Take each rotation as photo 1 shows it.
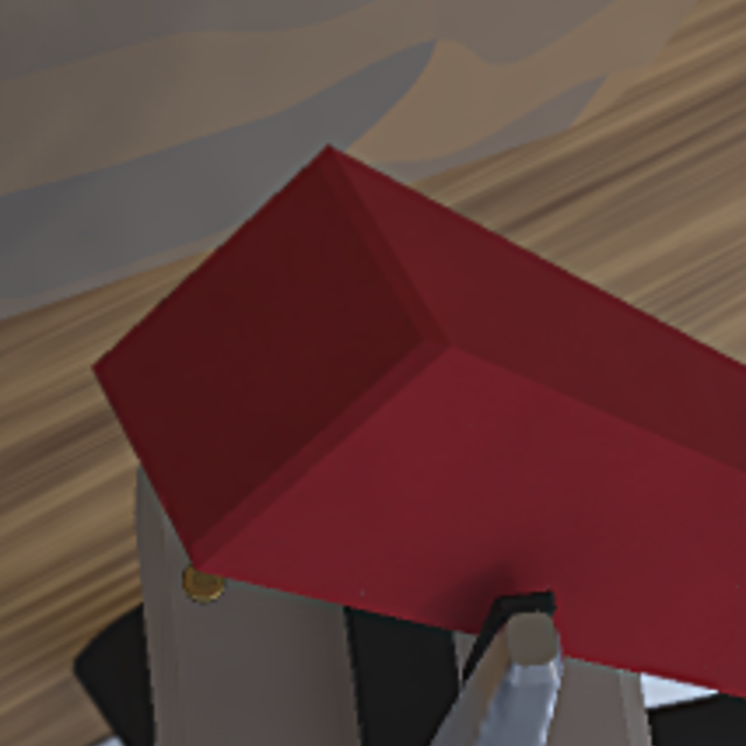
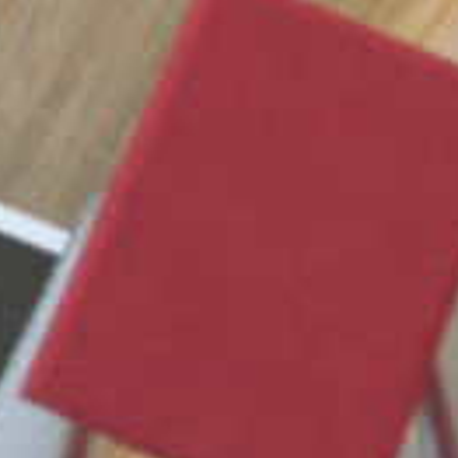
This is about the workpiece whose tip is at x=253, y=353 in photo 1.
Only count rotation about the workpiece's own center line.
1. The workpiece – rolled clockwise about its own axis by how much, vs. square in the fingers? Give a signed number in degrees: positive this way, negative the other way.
-23
